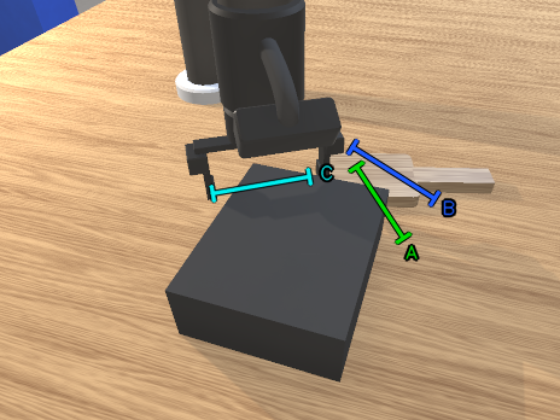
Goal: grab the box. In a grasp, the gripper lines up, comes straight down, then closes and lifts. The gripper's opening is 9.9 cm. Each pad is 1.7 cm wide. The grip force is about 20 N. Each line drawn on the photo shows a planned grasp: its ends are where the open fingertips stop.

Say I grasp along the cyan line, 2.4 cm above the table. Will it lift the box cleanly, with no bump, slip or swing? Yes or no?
No
